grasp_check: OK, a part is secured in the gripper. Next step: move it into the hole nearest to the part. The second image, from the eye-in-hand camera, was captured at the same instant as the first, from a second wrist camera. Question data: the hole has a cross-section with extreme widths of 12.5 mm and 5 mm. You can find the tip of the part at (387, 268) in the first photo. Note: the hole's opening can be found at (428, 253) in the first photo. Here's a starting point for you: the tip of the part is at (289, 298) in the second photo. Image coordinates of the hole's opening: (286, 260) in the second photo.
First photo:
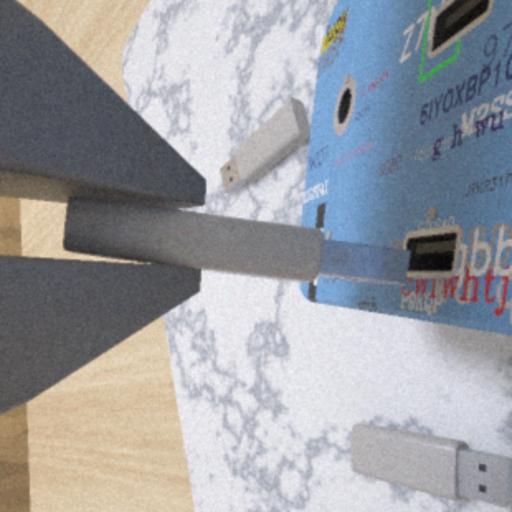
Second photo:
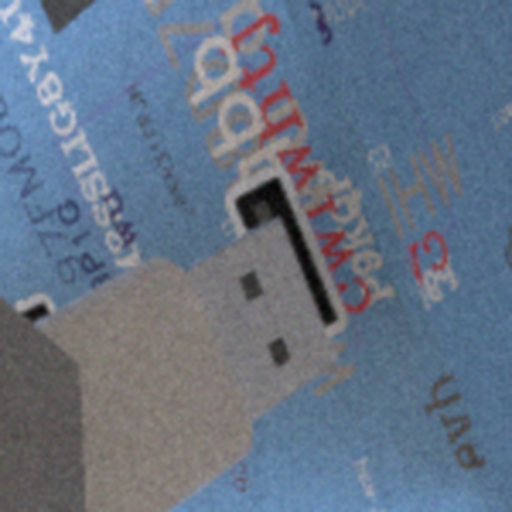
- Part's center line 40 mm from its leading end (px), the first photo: (104, 231)
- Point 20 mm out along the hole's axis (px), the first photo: (283, 241)
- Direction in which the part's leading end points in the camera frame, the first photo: [0.99, 0.12, 0.05]
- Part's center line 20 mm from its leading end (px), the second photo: (117, 409)
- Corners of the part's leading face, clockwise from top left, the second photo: (238, 235), (280, 214), (340, 361), (297, 375)
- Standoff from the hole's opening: 4 mm
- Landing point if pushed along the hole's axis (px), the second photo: (319, 277)
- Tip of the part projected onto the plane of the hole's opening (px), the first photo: (417, 270)

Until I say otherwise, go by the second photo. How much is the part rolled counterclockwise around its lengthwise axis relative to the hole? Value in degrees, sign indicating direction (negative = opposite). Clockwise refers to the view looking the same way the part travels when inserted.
0

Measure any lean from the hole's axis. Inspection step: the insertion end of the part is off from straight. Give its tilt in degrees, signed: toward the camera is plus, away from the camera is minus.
3°

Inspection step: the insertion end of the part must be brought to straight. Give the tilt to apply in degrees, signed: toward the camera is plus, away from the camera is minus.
-3°

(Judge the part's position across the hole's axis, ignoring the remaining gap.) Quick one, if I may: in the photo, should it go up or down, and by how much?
Up, 3 mm

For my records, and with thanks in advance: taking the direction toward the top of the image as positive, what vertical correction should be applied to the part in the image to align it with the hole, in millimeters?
+3 mm

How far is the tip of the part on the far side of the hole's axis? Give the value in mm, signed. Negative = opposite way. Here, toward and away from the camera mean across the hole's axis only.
-2

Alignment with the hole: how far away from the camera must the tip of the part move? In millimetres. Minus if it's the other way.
+2
